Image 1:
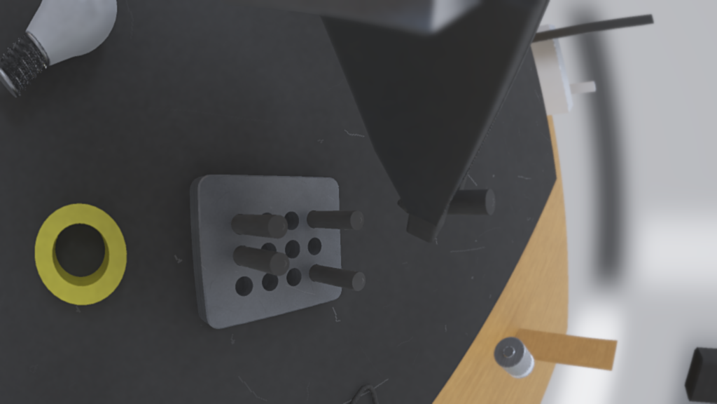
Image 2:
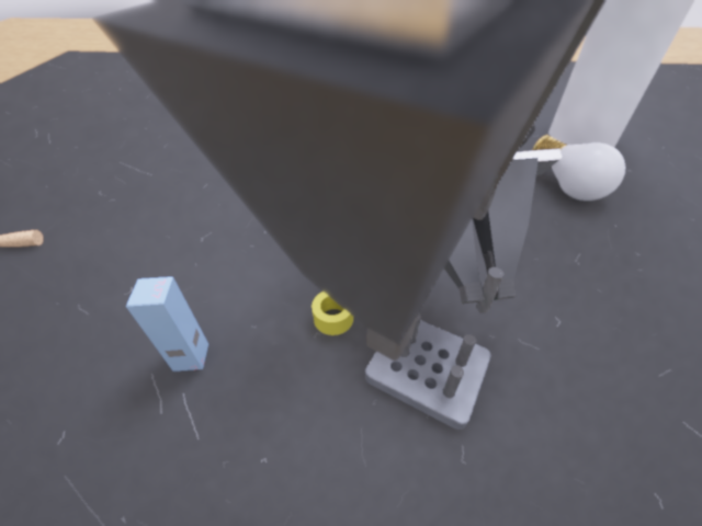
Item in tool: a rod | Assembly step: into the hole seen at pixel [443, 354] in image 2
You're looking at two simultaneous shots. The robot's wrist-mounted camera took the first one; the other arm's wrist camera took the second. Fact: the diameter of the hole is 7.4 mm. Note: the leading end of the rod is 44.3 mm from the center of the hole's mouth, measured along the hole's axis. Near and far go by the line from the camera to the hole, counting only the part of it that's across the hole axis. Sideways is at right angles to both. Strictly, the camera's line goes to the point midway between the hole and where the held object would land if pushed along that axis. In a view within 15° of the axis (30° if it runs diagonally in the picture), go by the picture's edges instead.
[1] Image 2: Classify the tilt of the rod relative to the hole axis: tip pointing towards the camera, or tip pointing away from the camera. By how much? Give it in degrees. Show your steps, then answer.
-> If it were straight, the rod would be seen about 41° from end-on
It's seen about 40° from end-on
Its tail end leans 41 - 40 = 1° towards the camera, so its tip points away from the camera
=> 1° away

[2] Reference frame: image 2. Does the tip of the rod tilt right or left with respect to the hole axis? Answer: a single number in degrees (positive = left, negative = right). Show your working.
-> Tip at [480, 312]
30 mm back along its center line: [495, 275]
If it were straight, that would be at [495, 274]
The difference has a component of 0.6 px left
At about 2.2 px/mm, that's 0.6 / 2.2 = 0.3 mm
Its tail end leans asin(0.3 / 30) = 1° that way, so its tip points right
=> -1

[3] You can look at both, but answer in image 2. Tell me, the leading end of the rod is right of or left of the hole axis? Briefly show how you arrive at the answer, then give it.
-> Tip at [480, 312], hole at [443, 354]
Gap along the axis ≈ 44.3 mm
Pushed straight in, it lands at [463, 354]
Its miss has a component of 19.0 px right
Scale that way ≈ 1.68 px/mm
Offset = 19.0 / 1.68 = 11.3 mm
=> right

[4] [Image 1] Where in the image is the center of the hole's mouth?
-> [291, 220]

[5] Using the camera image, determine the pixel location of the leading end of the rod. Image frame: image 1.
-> [399, 203]

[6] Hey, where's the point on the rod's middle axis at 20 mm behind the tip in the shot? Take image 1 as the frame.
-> [453, 202]

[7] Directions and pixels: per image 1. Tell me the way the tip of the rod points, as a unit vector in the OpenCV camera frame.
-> [-0.71, 0.00, 0.71]

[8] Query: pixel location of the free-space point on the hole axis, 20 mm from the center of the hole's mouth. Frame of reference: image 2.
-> [449, 336]

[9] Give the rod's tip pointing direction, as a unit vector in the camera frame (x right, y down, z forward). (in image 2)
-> [0.02, 0.70, 0.71]

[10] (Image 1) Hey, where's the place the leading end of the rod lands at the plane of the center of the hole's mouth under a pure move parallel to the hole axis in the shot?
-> [313, 204]
